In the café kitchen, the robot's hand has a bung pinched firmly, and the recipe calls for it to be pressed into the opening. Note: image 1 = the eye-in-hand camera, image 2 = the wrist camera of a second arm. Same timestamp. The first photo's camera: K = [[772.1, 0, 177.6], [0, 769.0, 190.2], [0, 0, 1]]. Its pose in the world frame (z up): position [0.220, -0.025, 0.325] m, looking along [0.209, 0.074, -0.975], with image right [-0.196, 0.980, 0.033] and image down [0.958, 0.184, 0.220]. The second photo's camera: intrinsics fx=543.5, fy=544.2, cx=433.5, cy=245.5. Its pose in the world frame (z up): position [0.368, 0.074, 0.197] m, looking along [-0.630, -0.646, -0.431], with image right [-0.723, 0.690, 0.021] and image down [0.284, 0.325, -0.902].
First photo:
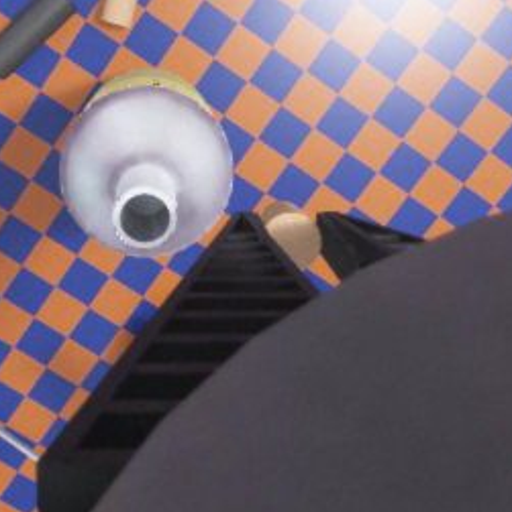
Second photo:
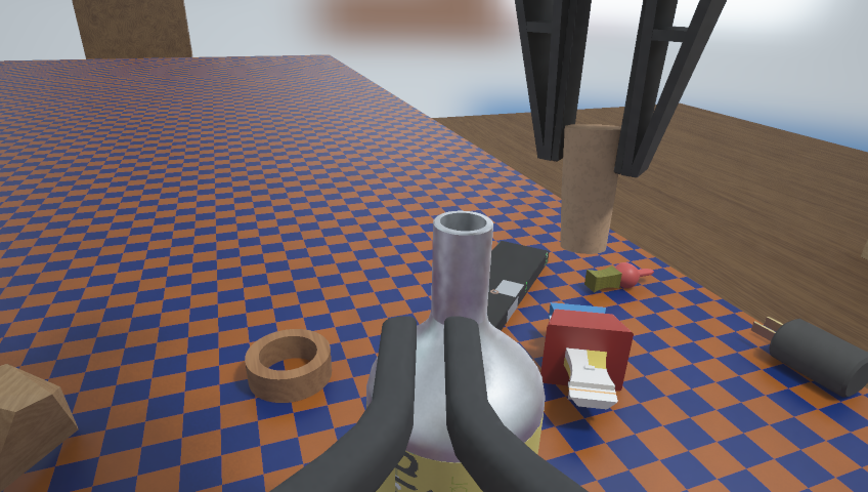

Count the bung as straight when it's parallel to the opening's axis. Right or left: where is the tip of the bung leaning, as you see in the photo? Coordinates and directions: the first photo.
right
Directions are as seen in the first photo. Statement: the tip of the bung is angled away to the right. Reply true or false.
true
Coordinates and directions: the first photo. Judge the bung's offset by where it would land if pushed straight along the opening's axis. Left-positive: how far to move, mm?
32.0 mm
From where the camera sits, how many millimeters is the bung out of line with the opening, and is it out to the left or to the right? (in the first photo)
32.0 mm, to the right
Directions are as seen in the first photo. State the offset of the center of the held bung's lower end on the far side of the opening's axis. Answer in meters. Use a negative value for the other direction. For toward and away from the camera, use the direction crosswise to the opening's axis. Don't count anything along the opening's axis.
+0.0101
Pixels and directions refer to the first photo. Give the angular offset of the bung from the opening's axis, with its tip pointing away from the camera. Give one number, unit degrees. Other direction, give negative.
+7.0
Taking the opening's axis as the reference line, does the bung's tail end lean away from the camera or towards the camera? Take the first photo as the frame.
Towards
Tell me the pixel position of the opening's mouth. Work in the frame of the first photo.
[144, 218]
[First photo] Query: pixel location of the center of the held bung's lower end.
[281, 221]
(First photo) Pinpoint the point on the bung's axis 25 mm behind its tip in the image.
[290, 240]
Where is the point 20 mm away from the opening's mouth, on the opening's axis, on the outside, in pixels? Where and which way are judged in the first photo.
[144, 240]
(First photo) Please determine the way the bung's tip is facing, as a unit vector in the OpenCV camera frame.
[0.06, -0.12, 0.99]
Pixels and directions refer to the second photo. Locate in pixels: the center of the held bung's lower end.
[582, 246]
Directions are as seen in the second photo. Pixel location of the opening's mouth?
[463, 221]
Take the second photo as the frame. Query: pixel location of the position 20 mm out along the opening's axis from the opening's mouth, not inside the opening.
[466, 148]
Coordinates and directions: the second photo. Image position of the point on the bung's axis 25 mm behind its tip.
[593, 139]
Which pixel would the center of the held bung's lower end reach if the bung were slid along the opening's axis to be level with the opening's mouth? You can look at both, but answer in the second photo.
[581, 256]
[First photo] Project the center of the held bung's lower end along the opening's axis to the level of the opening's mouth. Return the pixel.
[279, 219]
